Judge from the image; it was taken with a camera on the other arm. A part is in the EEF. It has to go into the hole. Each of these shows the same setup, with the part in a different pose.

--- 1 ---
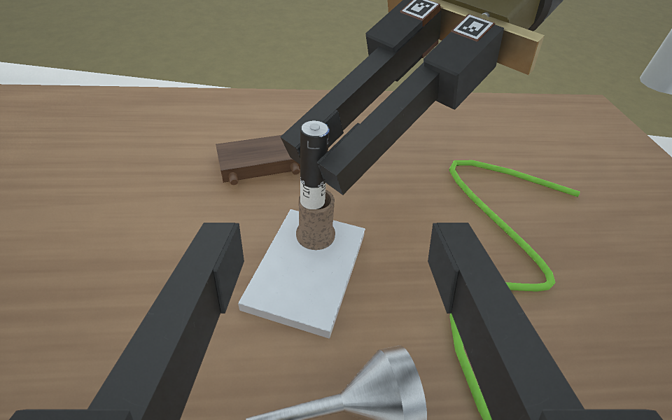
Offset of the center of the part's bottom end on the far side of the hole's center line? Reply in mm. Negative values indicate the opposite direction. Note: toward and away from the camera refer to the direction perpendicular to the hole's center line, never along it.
-1.9
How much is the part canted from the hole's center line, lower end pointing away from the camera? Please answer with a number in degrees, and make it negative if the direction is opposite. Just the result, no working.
1
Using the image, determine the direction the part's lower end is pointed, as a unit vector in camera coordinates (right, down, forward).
[-0.07, 0.70, 0.72]

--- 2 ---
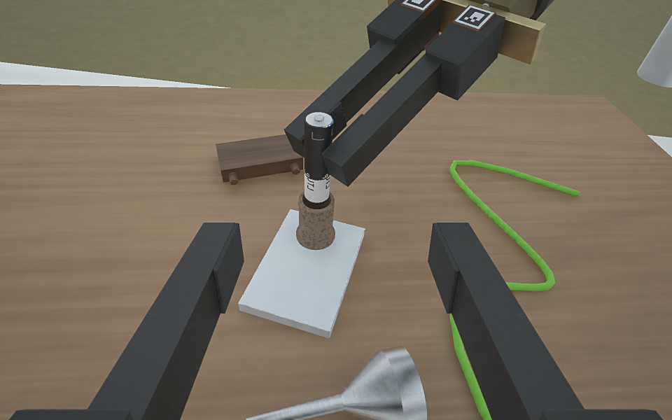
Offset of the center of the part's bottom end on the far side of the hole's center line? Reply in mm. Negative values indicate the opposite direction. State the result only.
0.0
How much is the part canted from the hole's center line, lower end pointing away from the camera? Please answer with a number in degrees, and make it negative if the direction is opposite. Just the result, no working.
0
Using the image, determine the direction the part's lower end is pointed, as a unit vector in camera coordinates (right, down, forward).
[-0.06, 0.70, 0.71]

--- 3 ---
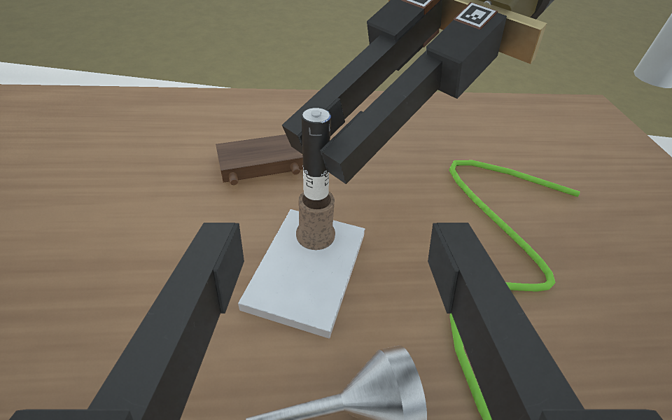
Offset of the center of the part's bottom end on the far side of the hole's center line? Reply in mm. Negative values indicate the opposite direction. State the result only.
-0.3
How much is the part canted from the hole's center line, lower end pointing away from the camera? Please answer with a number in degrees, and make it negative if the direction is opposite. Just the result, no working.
-1
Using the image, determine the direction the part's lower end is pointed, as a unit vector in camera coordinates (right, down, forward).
[-0.04, 0.72, 0.70]

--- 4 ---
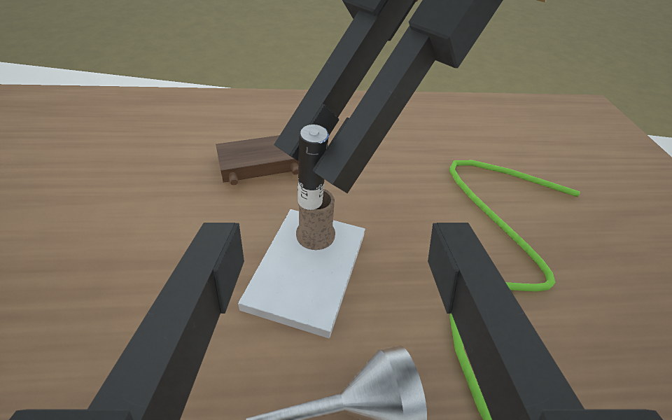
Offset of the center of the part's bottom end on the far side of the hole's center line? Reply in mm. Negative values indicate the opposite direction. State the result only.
-2.2
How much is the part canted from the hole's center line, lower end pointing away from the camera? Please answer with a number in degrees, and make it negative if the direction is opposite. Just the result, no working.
6
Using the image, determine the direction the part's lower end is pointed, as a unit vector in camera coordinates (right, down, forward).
[-0.09, 0.63, 0.77]

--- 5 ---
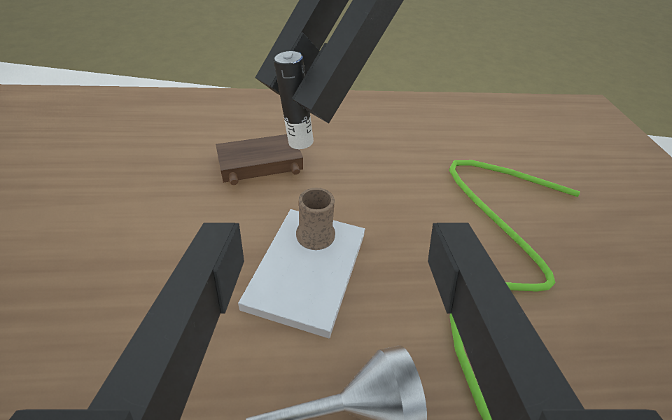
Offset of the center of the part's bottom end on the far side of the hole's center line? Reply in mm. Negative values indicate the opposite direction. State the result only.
20.8
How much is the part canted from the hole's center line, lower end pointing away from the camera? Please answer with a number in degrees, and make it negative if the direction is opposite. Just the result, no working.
0
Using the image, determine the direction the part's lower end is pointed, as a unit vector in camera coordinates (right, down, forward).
[0.06, 0.70, 0.72]

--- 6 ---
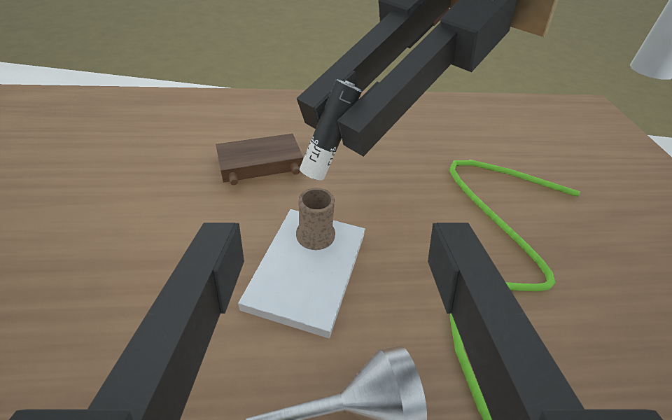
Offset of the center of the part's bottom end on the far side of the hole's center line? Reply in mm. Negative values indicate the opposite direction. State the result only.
-3.2
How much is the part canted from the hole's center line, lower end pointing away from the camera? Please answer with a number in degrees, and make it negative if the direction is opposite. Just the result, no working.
-21
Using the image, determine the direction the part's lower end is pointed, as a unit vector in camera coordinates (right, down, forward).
[-0.39, 0.84, 0.36]

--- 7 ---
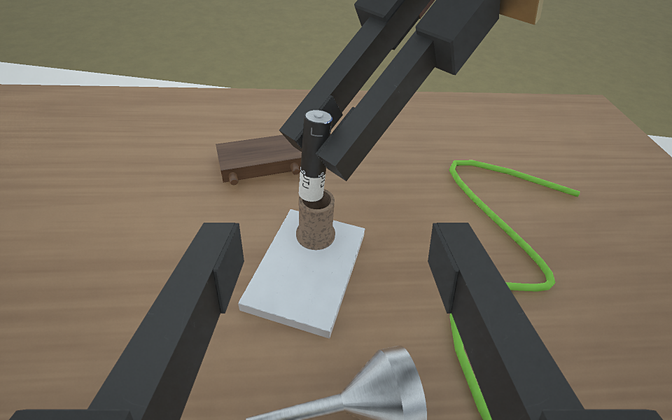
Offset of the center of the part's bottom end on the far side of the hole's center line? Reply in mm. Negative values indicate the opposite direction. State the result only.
1.8
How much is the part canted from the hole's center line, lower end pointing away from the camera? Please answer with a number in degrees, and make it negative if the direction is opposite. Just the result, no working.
-4
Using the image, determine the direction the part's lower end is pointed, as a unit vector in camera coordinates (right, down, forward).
[-0.12, 0.75, 0.65]

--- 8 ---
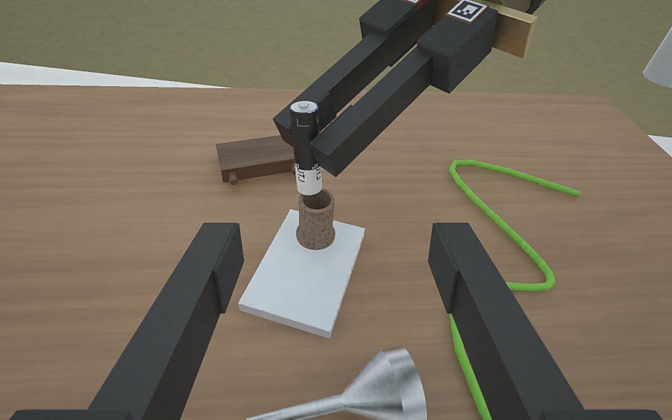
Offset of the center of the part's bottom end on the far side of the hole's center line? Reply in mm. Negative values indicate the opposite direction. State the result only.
2.3
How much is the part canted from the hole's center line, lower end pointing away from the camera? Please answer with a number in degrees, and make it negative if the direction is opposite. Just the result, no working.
-6
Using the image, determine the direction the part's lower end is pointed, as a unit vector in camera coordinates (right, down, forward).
[0.01, 0.77, 0.64]
